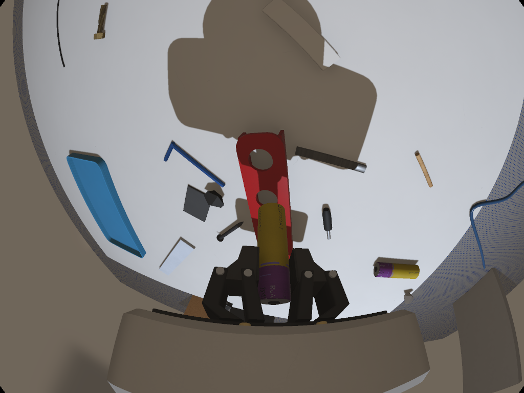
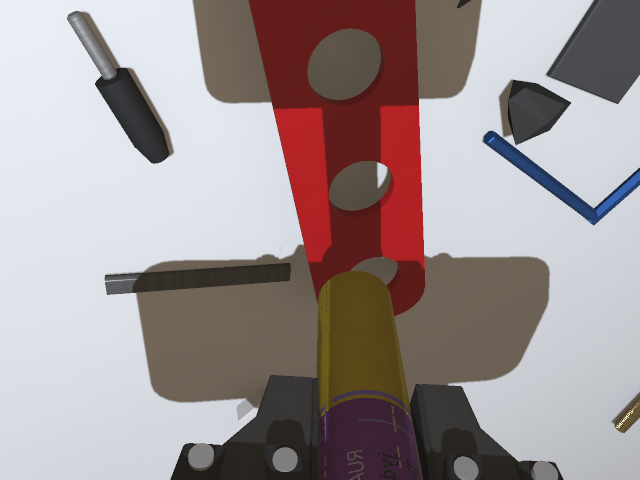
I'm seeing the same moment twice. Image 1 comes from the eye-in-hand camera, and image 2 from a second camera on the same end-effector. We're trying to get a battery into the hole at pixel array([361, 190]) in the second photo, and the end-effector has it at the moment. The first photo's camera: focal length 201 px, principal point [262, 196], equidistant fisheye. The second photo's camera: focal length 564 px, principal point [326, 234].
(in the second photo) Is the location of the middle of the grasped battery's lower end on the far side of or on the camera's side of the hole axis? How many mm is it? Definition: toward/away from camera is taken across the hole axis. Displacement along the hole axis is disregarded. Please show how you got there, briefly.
The second photo: tip at [354, 300], hole at [361, 190]
The first photo: tip at [271, 210], hole at [266, 199]
Let g be the gap along the axis, d the offset away from the second photo's camera, and s the offset to the right in the second photo
s ≈ -15.4 mm
In the second photo it looks 27.7 mm out along the axis: 0.63 g + 0.78 d + 0.05 s = 27.7
In the first photo it looks 7.1 mm out along the axis: 0.64 g - 0.63 d + 0.43 s = 7.1
Solving: g = 32.0 mm, d = 10.7 mm
Answer: far side, 10.7 mm
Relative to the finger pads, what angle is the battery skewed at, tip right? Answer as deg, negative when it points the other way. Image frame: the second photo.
1
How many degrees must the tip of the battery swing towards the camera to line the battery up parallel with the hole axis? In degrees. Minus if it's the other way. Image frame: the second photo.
16
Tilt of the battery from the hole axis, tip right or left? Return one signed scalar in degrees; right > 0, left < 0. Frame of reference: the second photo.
9
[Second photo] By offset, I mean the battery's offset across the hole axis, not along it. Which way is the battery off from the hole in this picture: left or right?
left
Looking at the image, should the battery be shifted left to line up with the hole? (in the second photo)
No
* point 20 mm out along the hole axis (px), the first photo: [261, 213]
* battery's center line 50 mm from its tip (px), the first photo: [273, 272]
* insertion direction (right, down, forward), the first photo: [0.23, -0.59, 0.77]
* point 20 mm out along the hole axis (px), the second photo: [381, 228]
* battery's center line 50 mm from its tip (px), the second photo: [364, 437]
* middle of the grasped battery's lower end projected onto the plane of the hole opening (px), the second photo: [328, 232]
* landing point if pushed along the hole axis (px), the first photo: [278, 187]
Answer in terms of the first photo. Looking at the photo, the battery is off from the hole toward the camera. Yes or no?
Yes
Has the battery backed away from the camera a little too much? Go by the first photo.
No
